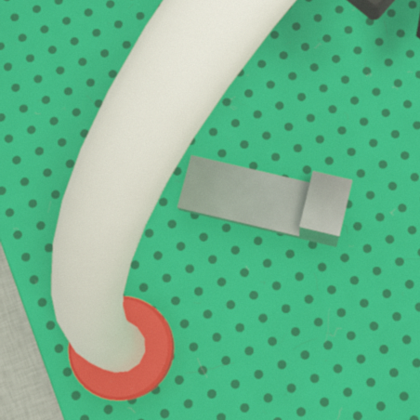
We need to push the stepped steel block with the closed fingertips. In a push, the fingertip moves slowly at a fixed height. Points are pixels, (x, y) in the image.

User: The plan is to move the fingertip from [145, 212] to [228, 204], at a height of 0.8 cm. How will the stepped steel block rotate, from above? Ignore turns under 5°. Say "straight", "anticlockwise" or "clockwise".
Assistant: straight
